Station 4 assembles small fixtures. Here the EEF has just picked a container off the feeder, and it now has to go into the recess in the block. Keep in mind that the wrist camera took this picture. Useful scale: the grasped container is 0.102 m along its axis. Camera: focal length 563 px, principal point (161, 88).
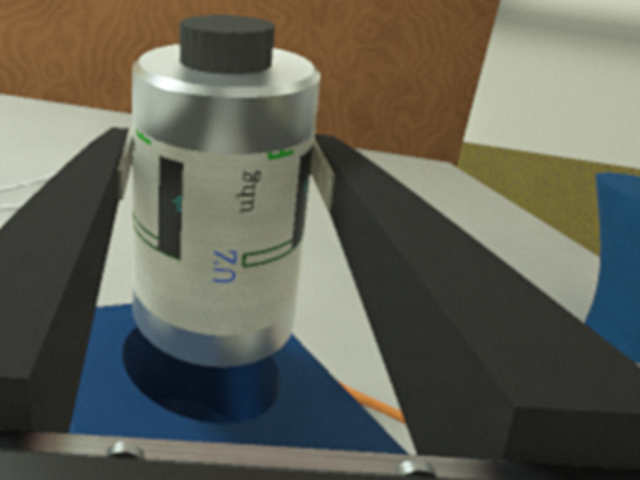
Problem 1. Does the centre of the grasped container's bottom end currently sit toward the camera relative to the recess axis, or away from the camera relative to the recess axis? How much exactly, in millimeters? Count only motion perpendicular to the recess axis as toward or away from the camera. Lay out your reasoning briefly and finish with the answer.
Leading end at (212, 309), recess at (201, 361)
Gap along the axis ≈ 23.7 mm
Pushed straight in, it lands at (201, 368)
Its miss has a component of 6.7 px toward the camera
Scale that way ≈ 1.76 px/mm
Offset = 6.7 / 1.76 = 3.8 mm
Final answer: toward, 3.8 mm
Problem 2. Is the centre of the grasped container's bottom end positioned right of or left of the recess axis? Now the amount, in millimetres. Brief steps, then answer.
Leading end at (212, 309), recess at (201, 361)
Gap along the axis ≈ 23.7 mm
Pushed straight in, it lands at (201, 368)
Its miss has a component of 1.6 px right
Scale that way ≈ 2.79 px/mm
Offset = 1.6 / 2.79 = 0.6 mm
Final answer: right, 0.6 mm
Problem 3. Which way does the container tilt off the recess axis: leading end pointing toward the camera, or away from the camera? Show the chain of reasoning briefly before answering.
If it were straight, the container would be seen about 59° from end-on
It's seen about 51° from end-on
Its rear end leans 59 - 51 = 8° toward the camera, so its leading end points away from the camera
Final answer: away
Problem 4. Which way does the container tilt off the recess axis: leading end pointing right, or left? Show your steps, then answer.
Leading end at (212, 309)
50 mm back along its center line: (219, 181)
If it were straight, that would be at (237, 176)
The difference has a component of 17.1 px left
At about 3.04 px/mm, that's 17.1 / 3.04 = 5.6 mm
Its rear end leans asin(5.6 / 50) = 6° that way, so its leading end points right
Final answer: right
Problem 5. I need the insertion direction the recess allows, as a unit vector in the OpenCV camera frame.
[-0.15, 0.97, 0.18]
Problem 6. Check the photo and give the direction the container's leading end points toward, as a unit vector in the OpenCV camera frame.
[-0.02, 0.95, 0.30]
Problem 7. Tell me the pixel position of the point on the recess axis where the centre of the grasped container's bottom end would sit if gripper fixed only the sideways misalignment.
(211, 303)
